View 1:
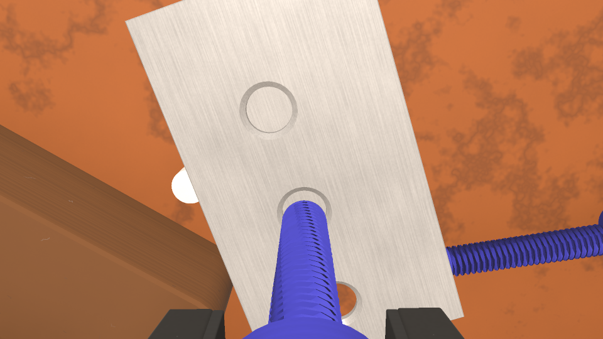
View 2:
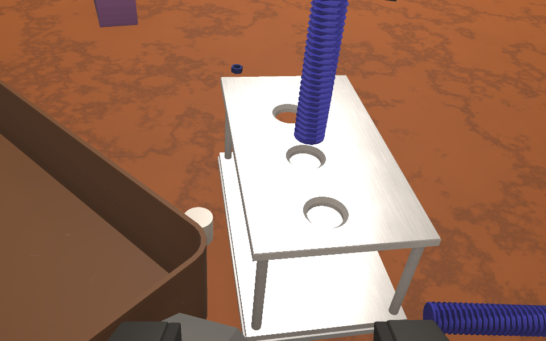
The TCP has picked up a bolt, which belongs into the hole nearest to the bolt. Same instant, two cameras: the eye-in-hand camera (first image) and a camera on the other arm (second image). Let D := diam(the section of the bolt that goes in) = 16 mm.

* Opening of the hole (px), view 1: (304,213)
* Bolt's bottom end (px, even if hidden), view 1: (304,220)
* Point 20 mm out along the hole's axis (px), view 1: (304,234)
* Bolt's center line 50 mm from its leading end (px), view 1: (304,291)
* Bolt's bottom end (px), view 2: (308,136)
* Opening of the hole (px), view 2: (305,156)
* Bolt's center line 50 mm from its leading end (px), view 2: (323,42)
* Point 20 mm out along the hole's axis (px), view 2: (310,124)
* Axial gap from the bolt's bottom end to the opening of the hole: 12 mm
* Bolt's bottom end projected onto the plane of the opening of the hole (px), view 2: (306,155)
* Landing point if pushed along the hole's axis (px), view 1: (304,209)
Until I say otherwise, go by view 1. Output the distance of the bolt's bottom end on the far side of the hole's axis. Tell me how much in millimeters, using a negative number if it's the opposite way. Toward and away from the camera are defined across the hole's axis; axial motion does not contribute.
-2
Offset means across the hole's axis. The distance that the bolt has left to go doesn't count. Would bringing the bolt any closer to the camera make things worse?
Yes
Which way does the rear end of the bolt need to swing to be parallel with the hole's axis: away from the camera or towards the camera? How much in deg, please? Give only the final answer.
Away, 1 deg
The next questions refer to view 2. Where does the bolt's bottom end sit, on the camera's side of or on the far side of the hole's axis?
Far side
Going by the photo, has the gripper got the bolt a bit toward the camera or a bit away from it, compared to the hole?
A bit away from the camera, 2 mm.
